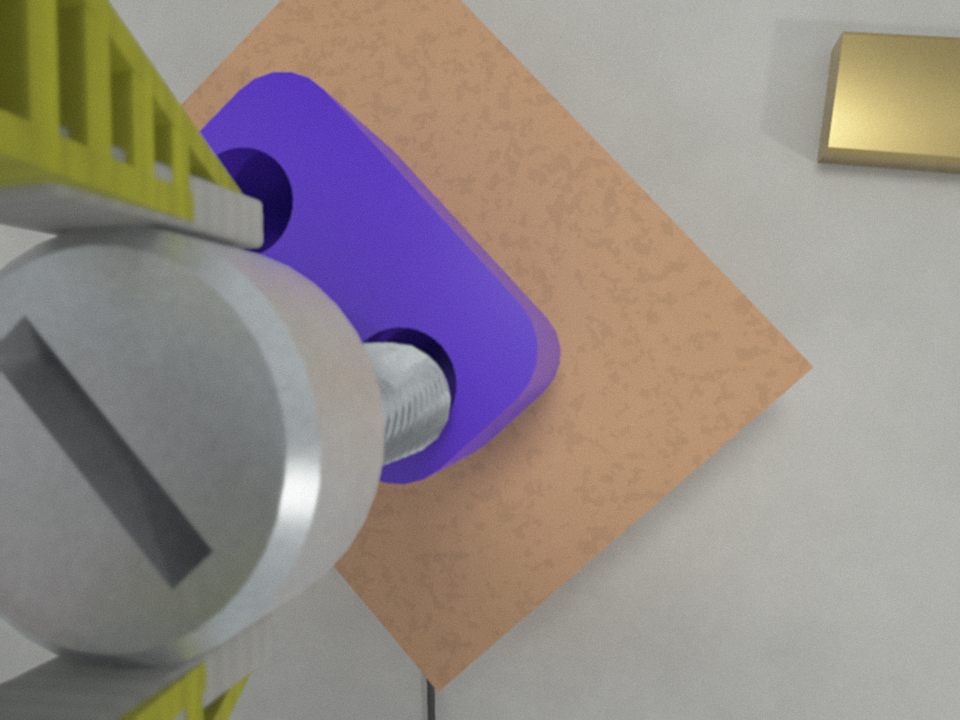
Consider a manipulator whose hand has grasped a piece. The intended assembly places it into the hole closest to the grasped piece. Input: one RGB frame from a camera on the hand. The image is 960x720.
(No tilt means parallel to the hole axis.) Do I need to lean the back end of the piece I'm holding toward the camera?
Yes.
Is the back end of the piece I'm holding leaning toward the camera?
No.
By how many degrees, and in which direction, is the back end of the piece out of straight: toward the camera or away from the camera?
2°, away from the camera
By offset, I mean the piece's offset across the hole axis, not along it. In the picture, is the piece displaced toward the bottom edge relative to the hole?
Yes
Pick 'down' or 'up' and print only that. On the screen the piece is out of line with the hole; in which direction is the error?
down
